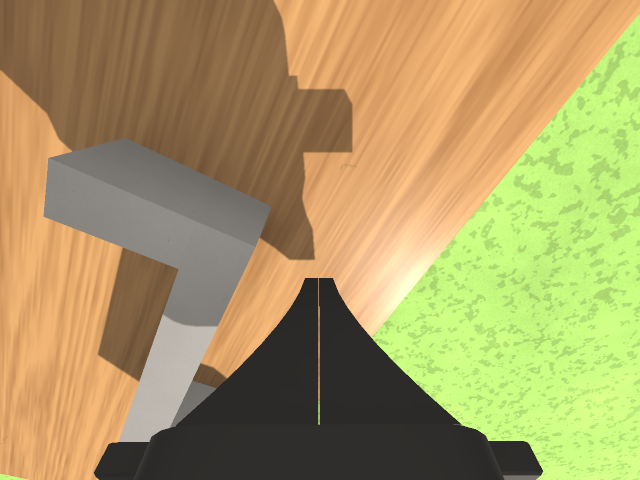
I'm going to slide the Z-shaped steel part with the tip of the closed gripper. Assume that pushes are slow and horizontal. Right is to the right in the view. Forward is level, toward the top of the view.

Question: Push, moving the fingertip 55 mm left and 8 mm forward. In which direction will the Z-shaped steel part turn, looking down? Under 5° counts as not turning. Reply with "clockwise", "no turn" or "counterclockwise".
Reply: counterclockwise

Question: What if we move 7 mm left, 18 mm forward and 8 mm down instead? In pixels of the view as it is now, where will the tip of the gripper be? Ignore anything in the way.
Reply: [299, 235]

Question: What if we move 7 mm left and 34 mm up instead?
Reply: [294, 365]

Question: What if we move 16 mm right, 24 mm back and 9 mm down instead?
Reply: [355, 319]

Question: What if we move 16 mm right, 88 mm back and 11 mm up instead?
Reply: [351, 449]

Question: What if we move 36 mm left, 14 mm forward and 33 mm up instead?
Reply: [174, 323]
